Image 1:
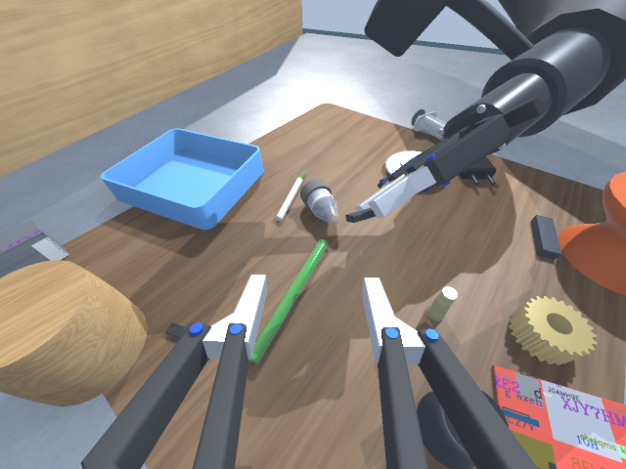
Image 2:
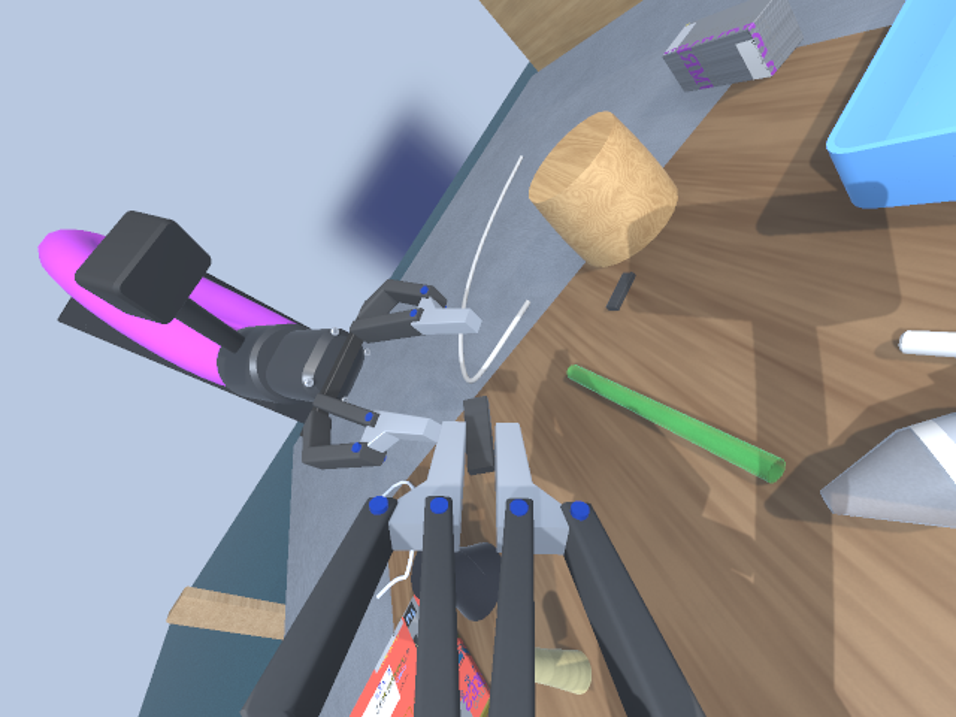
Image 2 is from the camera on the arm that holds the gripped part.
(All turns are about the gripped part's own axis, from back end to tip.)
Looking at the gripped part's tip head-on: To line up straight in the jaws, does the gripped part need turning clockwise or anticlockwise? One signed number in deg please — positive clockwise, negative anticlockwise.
-14
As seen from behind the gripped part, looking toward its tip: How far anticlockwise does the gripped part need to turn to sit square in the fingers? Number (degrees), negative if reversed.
-14
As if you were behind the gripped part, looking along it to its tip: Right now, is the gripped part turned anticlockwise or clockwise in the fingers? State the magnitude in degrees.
anticlockwise, 14°
